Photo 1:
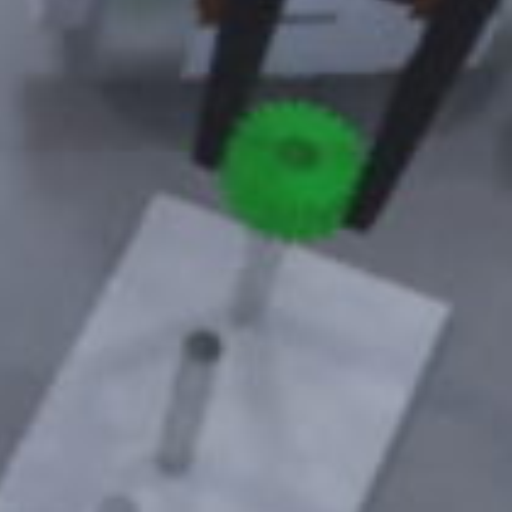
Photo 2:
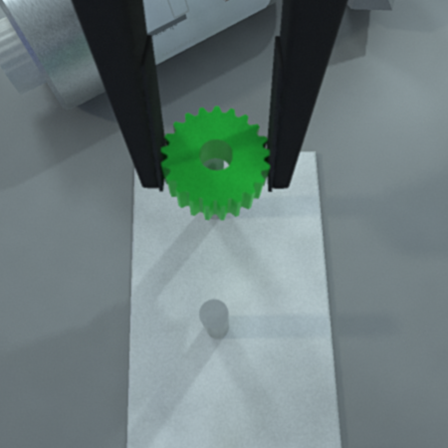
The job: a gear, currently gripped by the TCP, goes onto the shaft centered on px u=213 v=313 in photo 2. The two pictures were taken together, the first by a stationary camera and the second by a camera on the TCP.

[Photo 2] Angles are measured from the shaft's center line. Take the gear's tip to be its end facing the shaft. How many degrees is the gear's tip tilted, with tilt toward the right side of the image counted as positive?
-2.3°
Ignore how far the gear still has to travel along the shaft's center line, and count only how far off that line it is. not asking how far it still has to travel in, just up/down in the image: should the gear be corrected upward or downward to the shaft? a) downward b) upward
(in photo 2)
a
